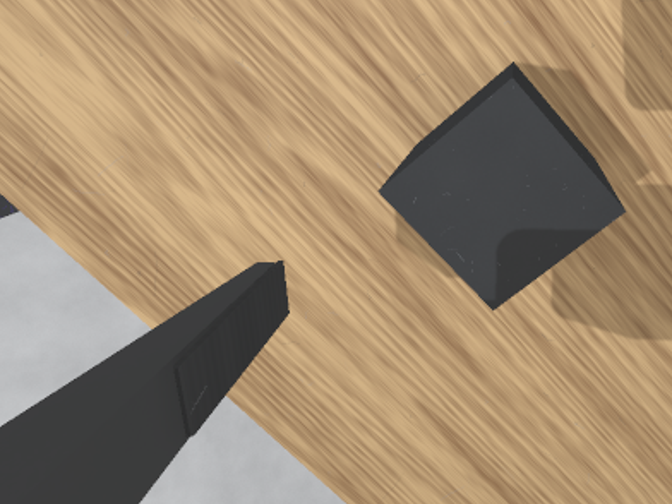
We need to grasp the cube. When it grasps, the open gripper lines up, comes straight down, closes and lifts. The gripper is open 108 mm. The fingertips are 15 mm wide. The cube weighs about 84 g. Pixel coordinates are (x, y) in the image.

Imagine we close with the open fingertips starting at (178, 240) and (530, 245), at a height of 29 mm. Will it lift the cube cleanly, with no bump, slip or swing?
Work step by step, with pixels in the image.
Way in: a finger hits the cube at (537, 250).
Answer: No
